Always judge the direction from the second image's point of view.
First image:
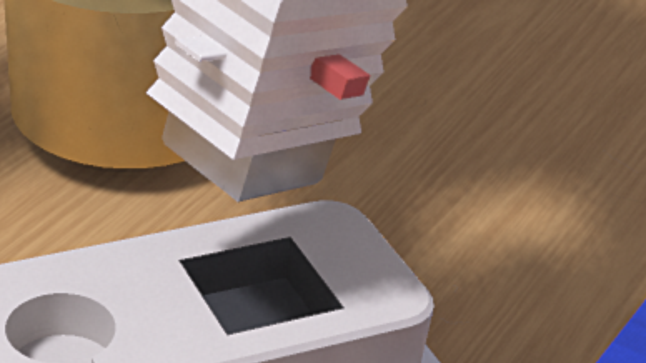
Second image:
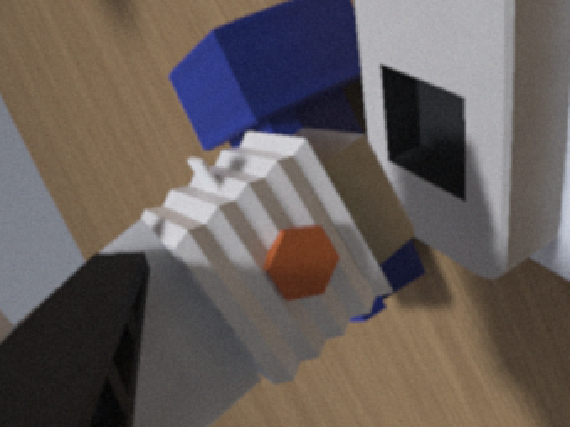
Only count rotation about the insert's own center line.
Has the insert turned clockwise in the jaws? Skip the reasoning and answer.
No
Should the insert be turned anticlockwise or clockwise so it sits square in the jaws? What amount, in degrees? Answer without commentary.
Clockwise, 24°
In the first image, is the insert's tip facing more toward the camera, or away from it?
Away
